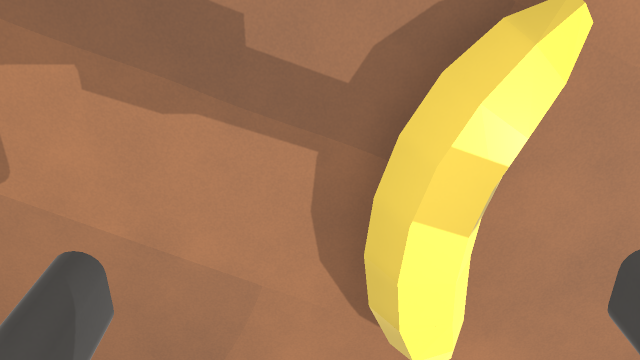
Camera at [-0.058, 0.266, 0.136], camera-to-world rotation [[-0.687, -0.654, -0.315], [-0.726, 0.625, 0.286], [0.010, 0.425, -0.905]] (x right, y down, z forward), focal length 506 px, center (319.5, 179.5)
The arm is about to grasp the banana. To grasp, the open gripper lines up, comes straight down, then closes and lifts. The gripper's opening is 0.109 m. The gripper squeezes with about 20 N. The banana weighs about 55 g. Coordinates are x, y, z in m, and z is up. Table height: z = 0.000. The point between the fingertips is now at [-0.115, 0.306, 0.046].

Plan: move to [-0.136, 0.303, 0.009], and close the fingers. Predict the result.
It's held firmly, and lifts cleanly.

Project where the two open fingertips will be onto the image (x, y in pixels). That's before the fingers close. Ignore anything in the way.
[221, 248] and [588, 245]
